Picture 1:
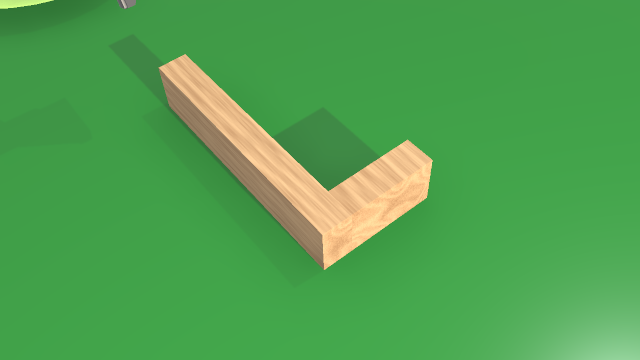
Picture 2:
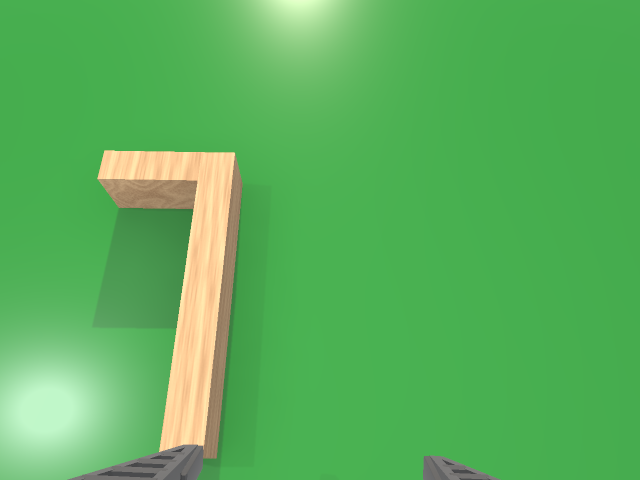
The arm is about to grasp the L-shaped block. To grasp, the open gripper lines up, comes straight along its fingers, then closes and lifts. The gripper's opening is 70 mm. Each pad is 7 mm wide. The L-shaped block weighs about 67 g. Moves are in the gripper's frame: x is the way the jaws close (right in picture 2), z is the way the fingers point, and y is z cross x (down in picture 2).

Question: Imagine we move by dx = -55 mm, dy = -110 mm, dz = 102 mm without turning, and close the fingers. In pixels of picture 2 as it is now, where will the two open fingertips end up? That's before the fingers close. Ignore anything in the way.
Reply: (157, 160) and (288, 166)

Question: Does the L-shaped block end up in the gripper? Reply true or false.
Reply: false

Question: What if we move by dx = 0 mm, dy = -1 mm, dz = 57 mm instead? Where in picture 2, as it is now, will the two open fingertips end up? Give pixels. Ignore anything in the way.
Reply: (235, 397) and (395, 405)

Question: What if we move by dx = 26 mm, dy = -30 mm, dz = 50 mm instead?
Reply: (296, 336) and (461, 344)

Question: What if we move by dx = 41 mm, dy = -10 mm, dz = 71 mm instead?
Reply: (329, 372) and (479, 379)

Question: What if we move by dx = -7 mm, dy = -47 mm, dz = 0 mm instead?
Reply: (189, 307) and (408, 317)

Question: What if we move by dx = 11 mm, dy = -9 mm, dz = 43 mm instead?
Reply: (258, 390) and (429, 398)

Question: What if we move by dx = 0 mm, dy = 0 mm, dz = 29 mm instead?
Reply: (222, 422) and (406, 431)

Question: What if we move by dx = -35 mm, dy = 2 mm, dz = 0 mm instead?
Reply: (94, 459) and (313, 469)
